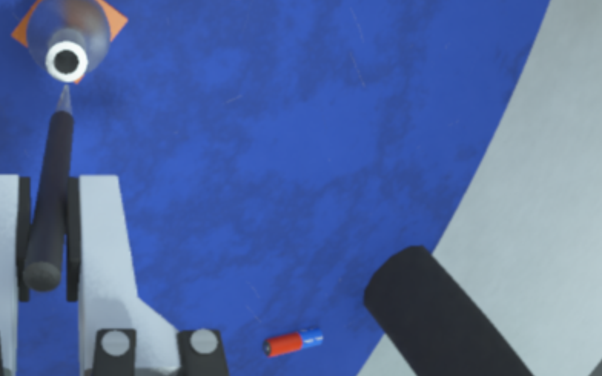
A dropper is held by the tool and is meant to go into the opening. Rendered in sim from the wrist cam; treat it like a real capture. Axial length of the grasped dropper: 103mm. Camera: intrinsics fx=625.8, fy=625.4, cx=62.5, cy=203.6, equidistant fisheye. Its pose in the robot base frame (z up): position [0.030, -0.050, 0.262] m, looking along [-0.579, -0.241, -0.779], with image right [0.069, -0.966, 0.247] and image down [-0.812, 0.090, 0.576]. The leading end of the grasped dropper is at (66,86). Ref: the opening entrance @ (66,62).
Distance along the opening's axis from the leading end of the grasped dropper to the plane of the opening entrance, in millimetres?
Hard to tell when looking along the axis: probably 1 to 22 mm. A side view would help.
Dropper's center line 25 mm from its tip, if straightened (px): (65,106)
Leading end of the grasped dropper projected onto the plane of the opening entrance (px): (66,83)

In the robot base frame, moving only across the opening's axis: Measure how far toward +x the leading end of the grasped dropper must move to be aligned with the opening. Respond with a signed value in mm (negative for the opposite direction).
7

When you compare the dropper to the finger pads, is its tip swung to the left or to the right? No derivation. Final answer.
Right

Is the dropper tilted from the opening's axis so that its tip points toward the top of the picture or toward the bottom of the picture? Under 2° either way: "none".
Up
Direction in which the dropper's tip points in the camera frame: [0.05, -0.50, 0.87]
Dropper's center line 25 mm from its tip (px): (62,114)

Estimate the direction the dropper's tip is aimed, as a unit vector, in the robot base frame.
[-0.09, -0.30, -0.95]

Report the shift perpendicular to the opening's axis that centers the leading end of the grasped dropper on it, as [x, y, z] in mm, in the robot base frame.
[7.0, 0.3, -1.5]
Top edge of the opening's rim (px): (66,48)

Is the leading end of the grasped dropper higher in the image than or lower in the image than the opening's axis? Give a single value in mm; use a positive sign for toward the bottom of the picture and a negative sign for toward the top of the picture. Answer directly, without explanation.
7

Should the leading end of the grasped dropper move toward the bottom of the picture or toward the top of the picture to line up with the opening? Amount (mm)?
7 mm up
